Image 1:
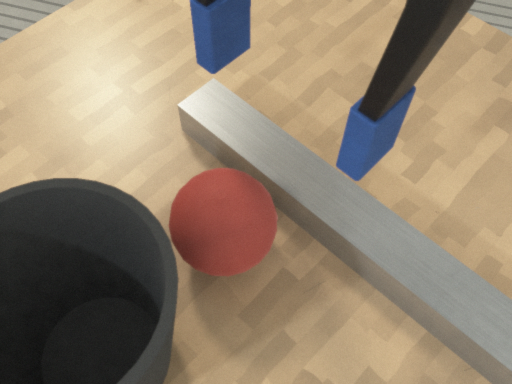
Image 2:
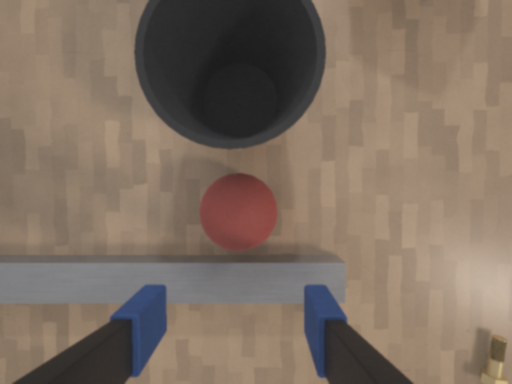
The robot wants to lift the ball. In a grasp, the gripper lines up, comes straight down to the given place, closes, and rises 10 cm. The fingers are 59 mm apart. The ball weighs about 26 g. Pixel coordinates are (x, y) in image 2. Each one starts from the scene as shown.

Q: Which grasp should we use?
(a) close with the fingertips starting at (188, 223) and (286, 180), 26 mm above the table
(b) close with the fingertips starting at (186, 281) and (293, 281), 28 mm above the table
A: (a)
